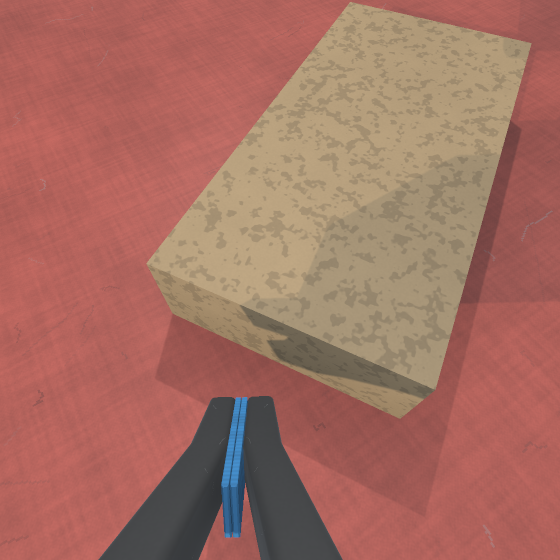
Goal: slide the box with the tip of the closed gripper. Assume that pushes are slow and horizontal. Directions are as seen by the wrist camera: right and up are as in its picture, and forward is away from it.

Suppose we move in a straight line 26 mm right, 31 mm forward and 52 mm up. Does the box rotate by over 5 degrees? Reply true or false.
false

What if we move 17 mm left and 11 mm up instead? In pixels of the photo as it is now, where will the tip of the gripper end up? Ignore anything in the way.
(183, 378)

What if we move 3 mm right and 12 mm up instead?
(251, 374)

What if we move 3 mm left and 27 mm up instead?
(232, 322)

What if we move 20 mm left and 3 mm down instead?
(171, 429)

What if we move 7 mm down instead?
(242, 440)
